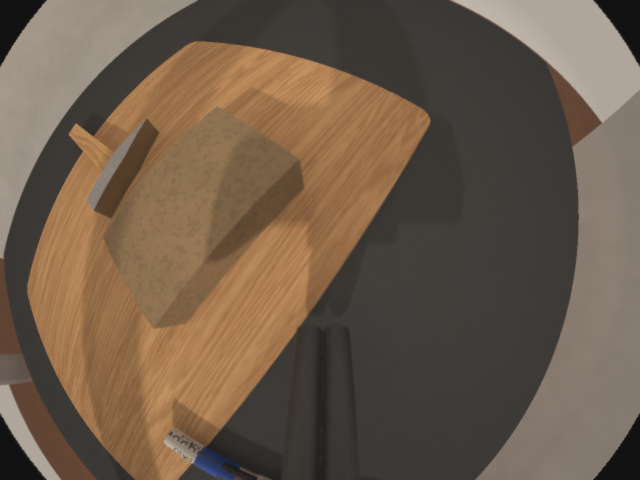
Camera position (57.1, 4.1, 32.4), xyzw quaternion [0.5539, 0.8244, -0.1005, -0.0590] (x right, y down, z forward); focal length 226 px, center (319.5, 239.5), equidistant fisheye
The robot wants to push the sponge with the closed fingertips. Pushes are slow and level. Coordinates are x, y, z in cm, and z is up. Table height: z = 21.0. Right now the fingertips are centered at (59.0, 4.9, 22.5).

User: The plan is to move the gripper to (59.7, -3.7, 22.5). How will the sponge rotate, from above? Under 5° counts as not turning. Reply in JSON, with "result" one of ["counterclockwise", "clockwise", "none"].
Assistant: {"result": "clockwise"}
